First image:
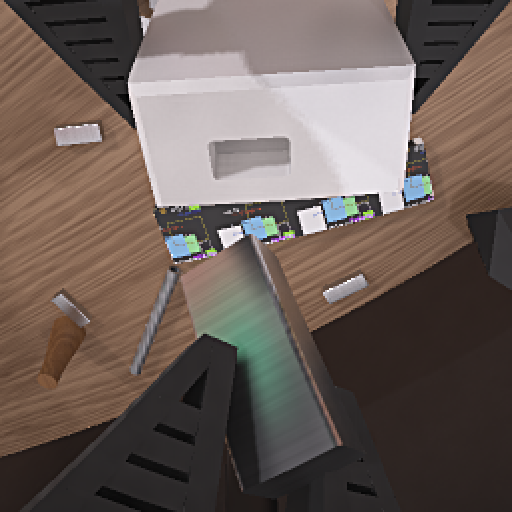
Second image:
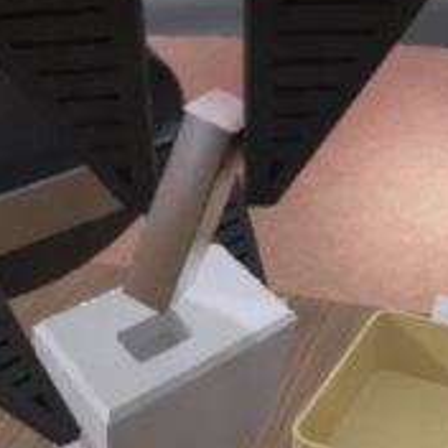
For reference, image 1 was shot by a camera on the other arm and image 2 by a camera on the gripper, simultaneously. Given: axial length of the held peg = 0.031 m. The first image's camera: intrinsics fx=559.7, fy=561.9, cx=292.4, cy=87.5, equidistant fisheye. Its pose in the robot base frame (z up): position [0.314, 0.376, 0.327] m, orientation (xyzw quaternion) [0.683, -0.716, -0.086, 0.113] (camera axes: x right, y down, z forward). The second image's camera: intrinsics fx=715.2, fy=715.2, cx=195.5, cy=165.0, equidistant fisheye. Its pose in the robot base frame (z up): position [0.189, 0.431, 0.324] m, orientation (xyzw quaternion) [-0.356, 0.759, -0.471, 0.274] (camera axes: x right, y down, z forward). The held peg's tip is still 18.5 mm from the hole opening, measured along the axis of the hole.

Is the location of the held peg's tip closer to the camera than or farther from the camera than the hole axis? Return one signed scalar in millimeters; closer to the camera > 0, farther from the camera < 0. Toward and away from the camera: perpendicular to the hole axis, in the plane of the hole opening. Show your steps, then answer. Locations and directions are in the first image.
The first image: tip at [229, 268], hole at [250, 159]
The second image: tip at [159, 285], hole at [155, 334]
Let g be the gap along the axis, d the offset away from the first image's camera, and s the offset to the right in the first image
s ≈ -2.8 mm
In the first image it looks 15.2 mm out along the axis: 0.64 g + 0.77 d + 0.02 s = 15.2
In the second image it looks 7.7 mm out along the axis: 0.63 g - 0.66 d + 0.41 s = 7.7
Solving: g = 18.6 mm, d = 4.4 mm
=> -4.4
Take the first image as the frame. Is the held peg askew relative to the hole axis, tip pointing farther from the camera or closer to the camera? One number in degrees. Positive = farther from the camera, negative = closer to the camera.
1
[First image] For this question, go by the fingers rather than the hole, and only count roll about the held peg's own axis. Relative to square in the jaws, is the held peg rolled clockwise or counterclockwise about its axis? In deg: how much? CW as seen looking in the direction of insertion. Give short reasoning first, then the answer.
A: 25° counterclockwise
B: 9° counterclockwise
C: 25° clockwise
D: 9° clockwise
Across its tip, its midline runs from [194, 290] to [265, 245]
Square in the fingers, that would run from [207, 295] to [252, 238]
So it's rolled about 25° clockwise
=> C
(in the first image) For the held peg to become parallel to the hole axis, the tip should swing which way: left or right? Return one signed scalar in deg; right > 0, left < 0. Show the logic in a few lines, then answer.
Tip at [229, 268]
30 mm back along its center line: [301, 465]
If it were straight, that would be at [225, 477]
The difference has a component of 76.8 px right
At about 9.47 px/mm, that's 76.8 / 9.47 = 8.1 mm
Its back end leans asin(8.1 / 30) = 16° that way, so its tip points left
=> 16
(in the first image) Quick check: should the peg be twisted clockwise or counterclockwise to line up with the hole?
clockwise
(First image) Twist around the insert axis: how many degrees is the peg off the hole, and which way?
27°, counterclockwise
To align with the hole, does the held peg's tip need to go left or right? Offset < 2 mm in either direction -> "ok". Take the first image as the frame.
Right
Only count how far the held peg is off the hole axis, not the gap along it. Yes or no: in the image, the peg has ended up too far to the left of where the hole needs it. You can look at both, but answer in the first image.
Yes
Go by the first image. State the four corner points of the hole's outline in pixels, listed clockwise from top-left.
[207, 141], [289, 136], [291, 175], [213, 180]
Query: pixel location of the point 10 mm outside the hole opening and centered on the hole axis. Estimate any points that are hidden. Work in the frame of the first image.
[250, 203]
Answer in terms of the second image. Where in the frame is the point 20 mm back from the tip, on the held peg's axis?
[199, 178]
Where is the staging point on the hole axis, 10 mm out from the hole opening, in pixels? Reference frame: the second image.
[158, 297]
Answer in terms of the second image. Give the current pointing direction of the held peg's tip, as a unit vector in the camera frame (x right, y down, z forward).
[-0.30, 0.85, 0.44]
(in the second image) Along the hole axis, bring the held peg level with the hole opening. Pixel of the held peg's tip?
[154, 357]
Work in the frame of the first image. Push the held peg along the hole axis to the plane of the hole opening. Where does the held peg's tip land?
[232, 180]
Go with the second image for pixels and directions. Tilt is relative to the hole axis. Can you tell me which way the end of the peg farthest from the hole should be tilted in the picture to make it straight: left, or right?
Left
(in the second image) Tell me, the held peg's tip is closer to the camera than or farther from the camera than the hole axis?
Closer
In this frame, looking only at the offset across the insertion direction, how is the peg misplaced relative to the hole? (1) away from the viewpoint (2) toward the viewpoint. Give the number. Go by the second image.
2
